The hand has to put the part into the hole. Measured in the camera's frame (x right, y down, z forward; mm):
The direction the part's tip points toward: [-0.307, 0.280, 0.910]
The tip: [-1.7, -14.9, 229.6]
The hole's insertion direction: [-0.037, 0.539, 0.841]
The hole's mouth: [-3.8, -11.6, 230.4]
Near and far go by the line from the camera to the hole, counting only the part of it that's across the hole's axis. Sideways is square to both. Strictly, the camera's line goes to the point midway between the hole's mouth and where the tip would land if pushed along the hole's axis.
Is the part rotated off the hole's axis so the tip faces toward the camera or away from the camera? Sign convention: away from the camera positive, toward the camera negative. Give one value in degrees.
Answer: +15

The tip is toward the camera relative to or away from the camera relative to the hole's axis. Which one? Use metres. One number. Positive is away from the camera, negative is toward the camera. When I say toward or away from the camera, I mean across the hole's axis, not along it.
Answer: +0.0024

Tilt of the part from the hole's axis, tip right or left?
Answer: left
